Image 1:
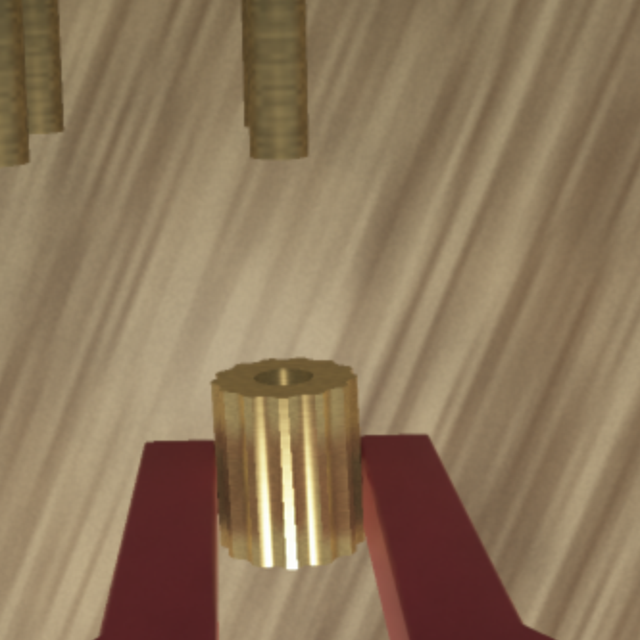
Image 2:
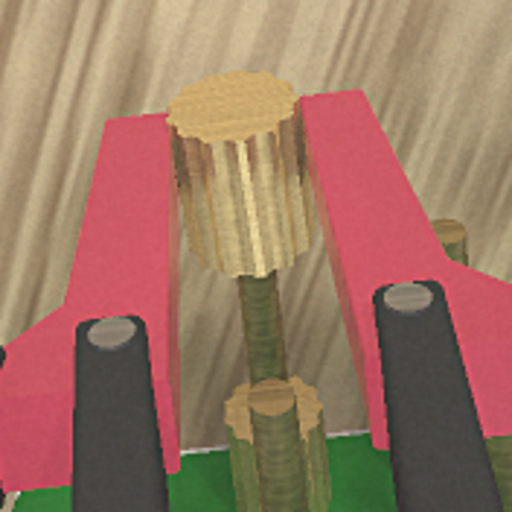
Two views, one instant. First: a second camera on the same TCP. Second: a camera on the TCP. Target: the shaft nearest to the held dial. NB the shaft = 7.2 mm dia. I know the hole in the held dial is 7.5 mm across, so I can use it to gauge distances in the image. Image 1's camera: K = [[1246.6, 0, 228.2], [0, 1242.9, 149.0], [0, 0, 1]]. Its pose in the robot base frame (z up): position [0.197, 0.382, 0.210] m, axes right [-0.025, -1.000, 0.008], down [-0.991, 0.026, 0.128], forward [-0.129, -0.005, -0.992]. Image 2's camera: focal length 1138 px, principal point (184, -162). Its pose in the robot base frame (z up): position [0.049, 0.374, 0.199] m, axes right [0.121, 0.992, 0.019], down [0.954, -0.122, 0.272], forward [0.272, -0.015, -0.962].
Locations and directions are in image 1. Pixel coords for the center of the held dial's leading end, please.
(283, 376)

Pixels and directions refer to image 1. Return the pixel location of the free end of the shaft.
(279, 156)

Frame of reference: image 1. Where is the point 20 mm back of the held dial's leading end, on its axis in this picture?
(292, 529)

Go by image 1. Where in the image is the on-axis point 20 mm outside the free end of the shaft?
(282, 313)

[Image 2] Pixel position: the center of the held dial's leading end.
(252, 233)

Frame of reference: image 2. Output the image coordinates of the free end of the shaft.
(271, 396)

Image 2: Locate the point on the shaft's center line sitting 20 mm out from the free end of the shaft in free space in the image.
(258, 282)

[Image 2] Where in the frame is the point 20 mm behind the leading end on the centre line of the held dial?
(232, 111)

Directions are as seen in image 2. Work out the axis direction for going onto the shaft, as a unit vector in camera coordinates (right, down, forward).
[0.12, 0.95, 0.27]

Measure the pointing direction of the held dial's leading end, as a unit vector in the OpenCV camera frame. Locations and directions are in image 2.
[0.15, 0.94, 0.31]

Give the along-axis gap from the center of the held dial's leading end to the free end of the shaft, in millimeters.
28.2 mm

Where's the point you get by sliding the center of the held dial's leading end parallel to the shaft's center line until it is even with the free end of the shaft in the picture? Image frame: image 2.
(271, 396)

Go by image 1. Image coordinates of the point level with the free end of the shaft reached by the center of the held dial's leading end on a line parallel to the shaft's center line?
(279, 156)

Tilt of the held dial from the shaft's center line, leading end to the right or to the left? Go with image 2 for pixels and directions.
Right

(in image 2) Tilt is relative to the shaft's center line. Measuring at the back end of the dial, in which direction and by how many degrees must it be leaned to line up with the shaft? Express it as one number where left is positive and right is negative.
-2°

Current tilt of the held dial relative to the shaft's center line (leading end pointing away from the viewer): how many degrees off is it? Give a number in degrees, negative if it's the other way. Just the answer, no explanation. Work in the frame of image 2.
2

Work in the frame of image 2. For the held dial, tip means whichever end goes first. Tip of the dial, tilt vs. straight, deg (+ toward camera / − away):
-2°

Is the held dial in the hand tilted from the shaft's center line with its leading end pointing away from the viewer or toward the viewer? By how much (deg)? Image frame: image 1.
Away, 2°

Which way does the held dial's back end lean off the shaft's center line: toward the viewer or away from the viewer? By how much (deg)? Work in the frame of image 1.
Toward, 2°
